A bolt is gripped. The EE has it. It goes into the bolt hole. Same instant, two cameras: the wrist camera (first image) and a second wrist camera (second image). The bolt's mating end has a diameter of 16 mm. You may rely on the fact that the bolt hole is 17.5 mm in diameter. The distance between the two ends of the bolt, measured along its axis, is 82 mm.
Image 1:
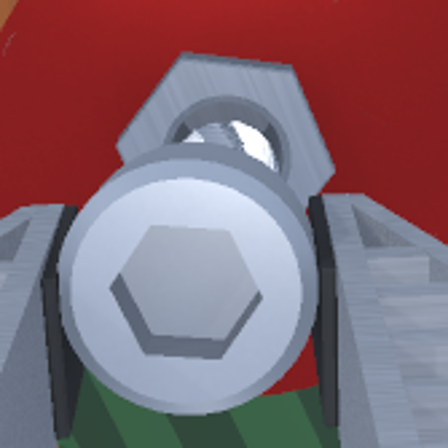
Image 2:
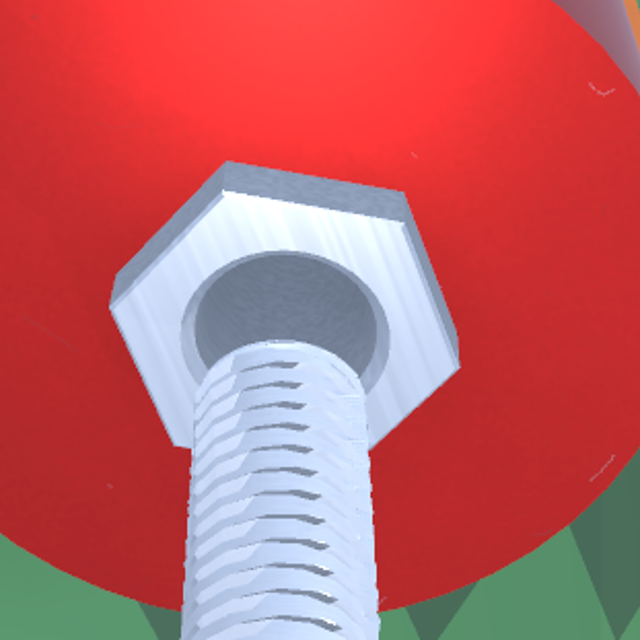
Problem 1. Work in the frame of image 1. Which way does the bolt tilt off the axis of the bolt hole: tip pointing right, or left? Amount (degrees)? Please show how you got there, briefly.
Tip at (226, 172)
50 mm back along its center line: (206, 232)
If it were straight, that would be at (225, 275)
The difference has a component of 18.0 px left
At about 8.69 px/mm, that's 18.0 / 8.69 = 2.1 mm
Its rear end leans asin(2.1 / 50) = 2° that way, so its tip points right
Answer: Right, 2°

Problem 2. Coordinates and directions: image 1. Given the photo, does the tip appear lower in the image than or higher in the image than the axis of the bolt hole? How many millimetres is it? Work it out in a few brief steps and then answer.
Tip at (226, 172), bolt hole at (226, 159)
Gap along the axis ≈ 9.6 mm
Pushed straight in, it lands at (226, 158)
Its miss has a component of 1.1 px toward the top of the picture
Scale that way ≈ 6.33 px/mm
Offset = 1.1 / 6.33 = 0.2 mm
Answer: Higher, 0.2 mm
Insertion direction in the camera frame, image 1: [-0.06, -0.30, 0.95]
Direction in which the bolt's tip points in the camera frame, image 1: [-0.02, -0.20, 0.98]
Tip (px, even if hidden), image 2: (280, 402)
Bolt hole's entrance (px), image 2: (285, 340)
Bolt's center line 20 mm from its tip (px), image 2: (280, 570)
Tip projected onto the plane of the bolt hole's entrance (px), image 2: (284, 341)

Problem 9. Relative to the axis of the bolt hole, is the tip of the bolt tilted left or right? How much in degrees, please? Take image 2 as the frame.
Left, 2°

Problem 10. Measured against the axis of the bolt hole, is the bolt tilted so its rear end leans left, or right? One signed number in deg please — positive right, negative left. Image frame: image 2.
2
